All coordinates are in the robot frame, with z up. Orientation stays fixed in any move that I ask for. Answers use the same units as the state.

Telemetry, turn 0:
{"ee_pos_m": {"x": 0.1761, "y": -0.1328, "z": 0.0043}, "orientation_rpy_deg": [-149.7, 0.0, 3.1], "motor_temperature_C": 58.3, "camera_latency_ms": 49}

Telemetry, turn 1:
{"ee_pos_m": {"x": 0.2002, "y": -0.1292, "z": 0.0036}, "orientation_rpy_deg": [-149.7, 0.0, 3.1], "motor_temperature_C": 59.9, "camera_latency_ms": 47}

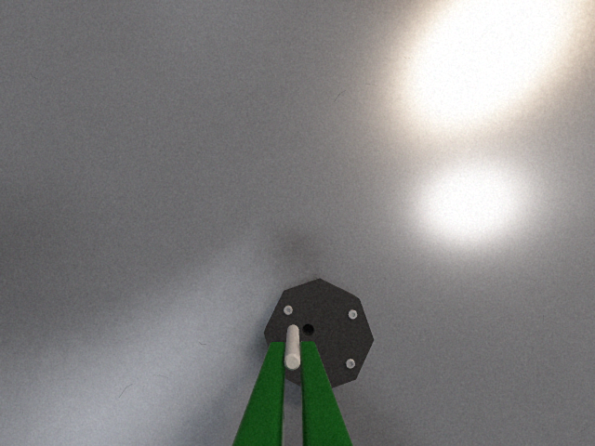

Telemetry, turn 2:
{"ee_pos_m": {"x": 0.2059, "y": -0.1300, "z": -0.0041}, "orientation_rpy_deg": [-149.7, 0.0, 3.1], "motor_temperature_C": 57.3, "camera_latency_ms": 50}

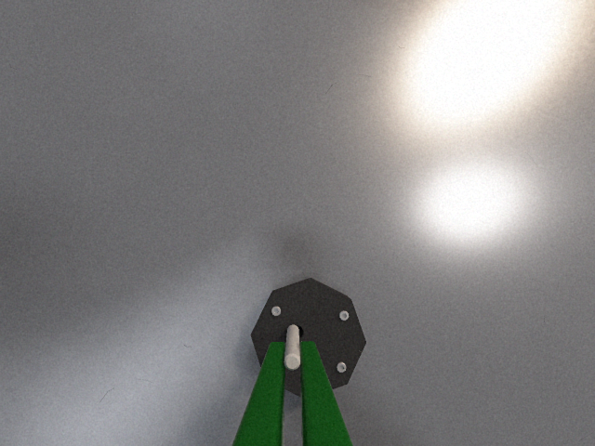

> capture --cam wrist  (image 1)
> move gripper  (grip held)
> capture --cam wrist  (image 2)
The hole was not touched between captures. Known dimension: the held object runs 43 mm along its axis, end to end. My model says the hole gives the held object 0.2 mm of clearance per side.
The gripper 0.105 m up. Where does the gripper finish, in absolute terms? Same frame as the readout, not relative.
{"x": 0.2059, "y": -0.1300, "z": 0.1009}

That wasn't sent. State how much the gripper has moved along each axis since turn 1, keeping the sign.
{"x": 0.0057, "y": -0.0008, "z": -0.0077}
